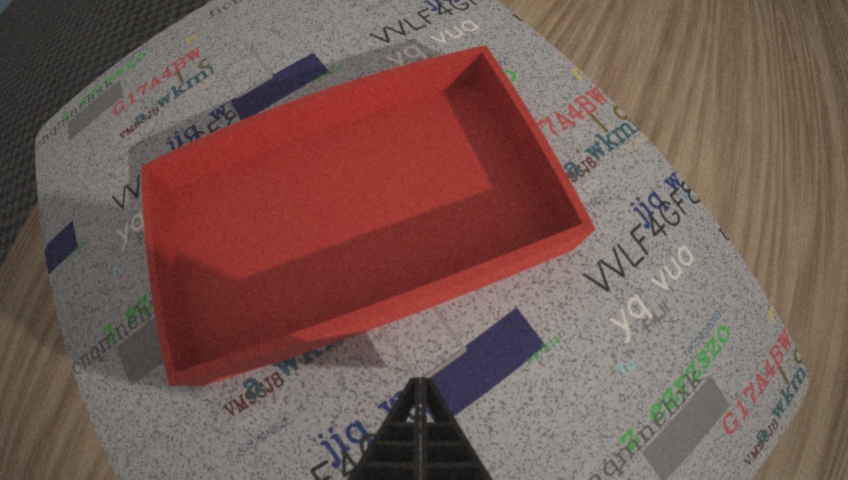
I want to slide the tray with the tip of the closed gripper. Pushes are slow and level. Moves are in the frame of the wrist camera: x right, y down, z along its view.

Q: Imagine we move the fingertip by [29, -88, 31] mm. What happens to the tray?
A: It slides, and turns counterclockwise by about 30° (seen from above).
